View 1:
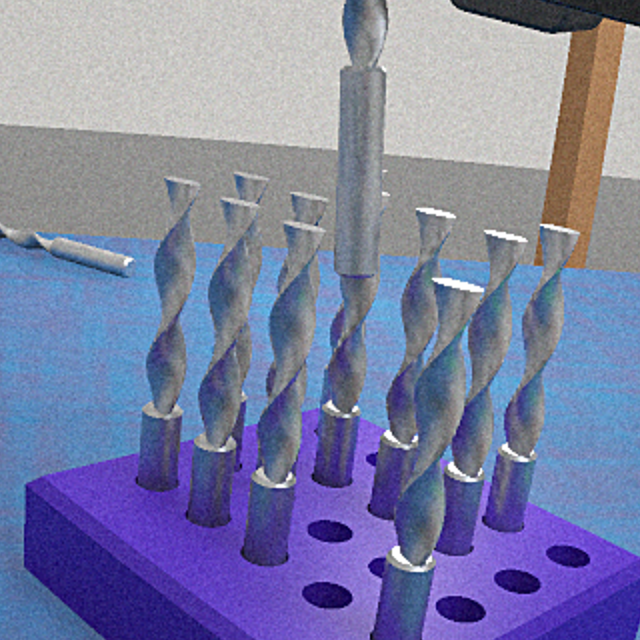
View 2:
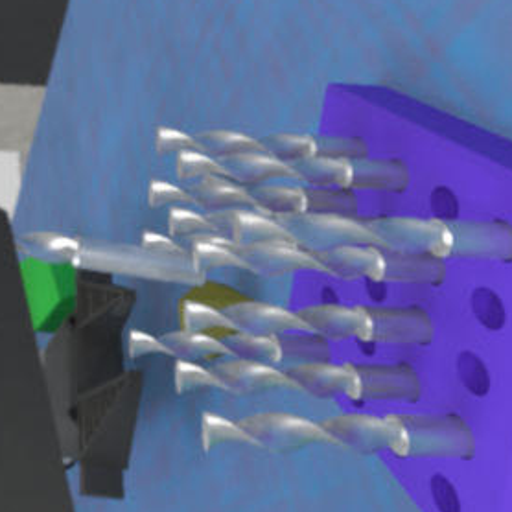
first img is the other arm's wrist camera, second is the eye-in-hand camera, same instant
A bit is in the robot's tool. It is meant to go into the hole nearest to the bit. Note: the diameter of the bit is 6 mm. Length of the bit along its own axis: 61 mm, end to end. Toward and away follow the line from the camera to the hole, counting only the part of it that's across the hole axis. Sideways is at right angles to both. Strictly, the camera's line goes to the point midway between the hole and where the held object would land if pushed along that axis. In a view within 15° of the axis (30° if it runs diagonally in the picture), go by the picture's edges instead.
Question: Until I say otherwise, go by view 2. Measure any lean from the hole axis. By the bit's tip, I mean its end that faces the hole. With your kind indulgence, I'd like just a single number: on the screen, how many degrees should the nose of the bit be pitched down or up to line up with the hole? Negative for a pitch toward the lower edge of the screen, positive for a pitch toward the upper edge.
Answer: +6°

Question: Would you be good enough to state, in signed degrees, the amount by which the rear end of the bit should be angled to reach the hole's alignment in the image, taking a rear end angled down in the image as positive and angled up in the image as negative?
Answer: +6°

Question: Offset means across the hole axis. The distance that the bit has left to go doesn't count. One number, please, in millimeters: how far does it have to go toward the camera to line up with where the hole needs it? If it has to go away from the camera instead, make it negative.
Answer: -0.9 mm

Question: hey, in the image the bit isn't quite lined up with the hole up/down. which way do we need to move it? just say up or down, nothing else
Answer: down
